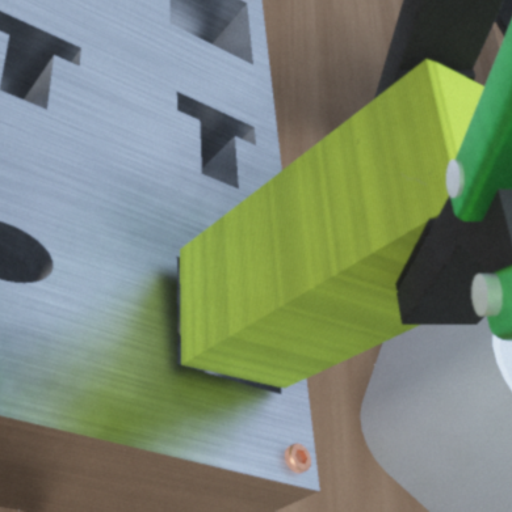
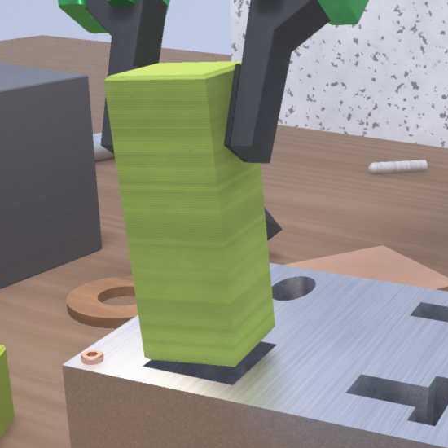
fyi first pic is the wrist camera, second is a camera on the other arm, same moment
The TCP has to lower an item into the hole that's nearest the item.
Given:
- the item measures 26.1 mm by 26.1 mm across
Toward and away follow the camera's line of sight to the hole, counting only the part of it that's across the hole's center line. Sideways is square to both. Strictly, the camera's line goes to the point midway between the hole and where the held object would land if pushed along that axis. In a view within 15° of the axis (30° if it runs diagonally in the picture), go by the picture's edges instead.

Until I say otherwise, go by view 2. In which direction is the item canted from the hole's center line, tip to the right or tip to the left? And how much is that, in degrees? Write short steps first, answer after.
Tip at (212, 344)
50 mm back along its center line: (190, 160)
If it were straight, that would be at (205, 161)
The difference has a component of 15.6 px to the left
At about 4.08 px/mm, that's 15.6 / 4.08 = 3.8 mm
Its back end leans asin(3.8 / 50) = 4° that way, so its tip points to the right
So: Right, 4 degrees
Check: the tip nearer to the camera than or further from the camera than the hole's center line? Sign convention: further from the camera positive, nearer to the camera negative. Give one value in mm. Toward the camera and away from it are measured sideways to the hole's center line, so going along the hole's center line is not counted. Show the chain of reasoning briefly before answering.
View 2: tip at (212, 344), hole at (211, 355)
View 1: tip at (229, 319), hole at (228, 324)
Let g be the gap along the axis, d the offset away from view 2's camera, and s the offset to the right in view 2
s ≈ 0.3 mm
In view 2 it looks 2.8 mm out along the axis: 0.9 g + 0.43 d = 2.8
In view 1 it looks 0.7 mm out along the axis: 0.72 g - 0.67 d + 0.17 s = 0.7
Solving: g = 2.4 mm, d = 1.6 mm
So: 1.6
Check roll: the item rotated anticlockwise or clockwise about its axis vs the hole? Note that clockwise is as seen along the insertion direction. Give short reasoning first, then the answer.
Across its tip, its midline runs from (171, 341) to (253, 347)
Matched to the hole, that would run from (173, 340) to (252, 348)
So it's rolled about 3° anticlockwise
So: Anticlockwise
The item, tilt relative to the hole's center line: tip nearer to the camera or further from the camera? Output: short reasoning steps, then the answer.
If it were straight, the item would be seen about 65° from end-on
It's seen about 68° from end-on
Its back end leans 68 - 65 = 3° further from the camera, so its tip points nearer to the camera
So: Nearer
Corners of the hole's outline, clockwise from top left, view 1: (176, 256), (271, 290), (281, 394), (178, 364)
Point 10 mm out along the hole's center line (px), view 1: (256, 303)
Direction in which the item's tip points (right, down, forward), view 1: [-0.53, 0.46, 0.71]
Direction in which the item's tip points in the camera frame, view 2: [0.06, 0.93, 0.36]
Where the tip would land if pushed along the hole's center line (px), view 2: (212, 352)
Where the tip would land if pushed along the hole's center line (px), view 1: (223, 324)
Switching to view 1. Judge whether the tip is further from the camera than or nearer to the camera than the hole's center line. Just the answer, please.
Nearer
